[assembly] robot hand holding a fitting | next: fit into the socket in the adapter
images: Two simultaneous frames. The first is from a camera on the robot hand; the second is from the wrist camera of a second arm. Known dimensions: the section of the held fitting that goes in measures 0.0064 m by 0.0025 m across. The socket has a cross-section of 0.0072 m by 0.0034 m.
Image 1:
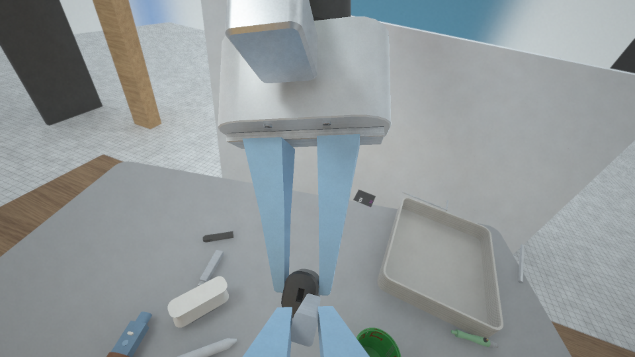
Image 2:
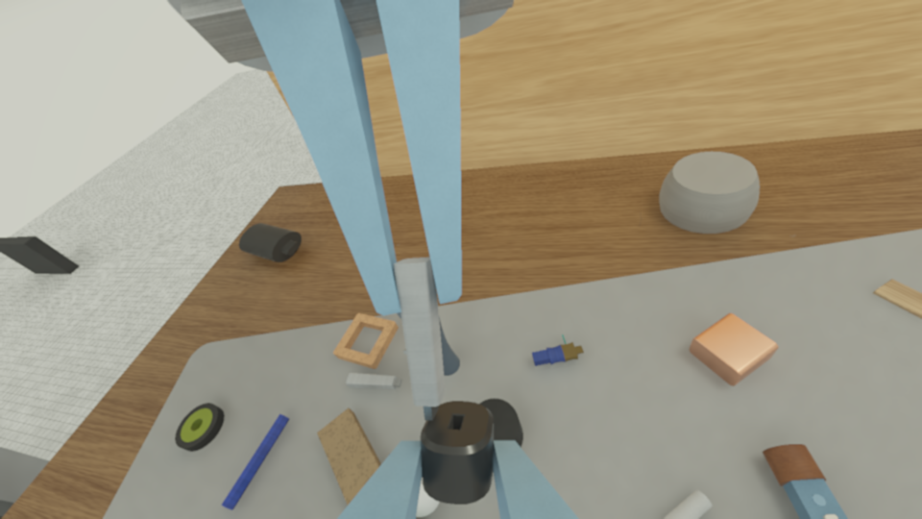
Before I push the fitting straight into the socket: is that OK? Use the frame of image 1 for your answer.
Not yet. Tilt the fitting's rear end 4° to the left, pivoting on its tip. Turn it 2° anticlockwise, as seen from its rear end. Move the fitting 7.4 mm to the left and 2.6 mm toward the top of the picture. Then slide it straight in.

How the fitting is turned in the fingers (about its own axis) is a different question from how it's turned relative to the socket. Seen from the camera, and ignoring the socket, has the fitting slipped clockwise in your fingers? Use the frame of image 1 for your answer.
Yes

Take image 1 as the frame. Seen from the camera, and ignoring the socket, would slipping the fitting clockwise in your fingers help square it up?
No

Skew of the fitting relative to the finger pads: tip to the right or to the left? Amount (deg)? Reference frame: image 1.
Right, 6°
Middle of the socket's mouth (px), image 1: (300, 295)
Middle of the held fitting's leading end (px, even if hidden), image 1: (312, 301)
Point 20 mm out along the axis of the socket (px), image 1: (292, 303)
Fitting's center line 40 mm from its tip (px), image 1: (305, 323)
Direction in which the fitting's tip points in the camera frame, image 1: [0.07, 0.24, 0.97]
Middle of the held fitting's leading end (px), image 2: (431, 414)
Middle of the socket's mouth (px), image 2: (456, 421)
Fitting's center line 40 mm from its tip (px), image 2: (417, 285)
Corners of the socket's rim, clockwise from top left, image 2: (453, 414), (463, 414), (459, 429), (448, 428)
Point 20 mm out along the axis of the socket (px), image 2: (454, 357)
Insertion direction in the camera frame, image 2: [0.03, 0.99, 0.15]
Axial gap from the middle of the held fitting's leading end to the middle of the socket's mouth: 0.9 mm
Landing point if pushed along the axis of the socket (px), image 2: (431, 417)
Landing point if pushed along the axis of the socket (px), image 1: (312, 300)

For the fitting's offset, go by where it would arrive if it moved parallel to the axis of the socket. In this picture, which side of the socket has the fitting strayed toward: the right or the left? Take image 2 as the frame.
It has strayed toward the left.

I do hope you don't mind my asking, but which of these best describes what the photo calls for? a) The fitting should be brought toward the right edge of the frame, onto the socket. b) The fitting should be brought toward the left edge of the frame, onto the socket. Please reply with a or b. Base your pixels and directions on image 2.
a

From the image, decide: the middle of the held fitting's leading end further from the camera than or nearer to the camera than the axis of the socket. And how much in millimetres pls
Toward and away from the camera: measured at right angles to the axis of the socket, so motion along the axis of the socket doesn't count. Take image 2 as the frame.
Further, 2.8 mm

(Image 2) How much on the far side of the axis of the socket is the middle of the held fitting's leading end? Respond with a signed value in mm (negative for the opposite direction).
2.8
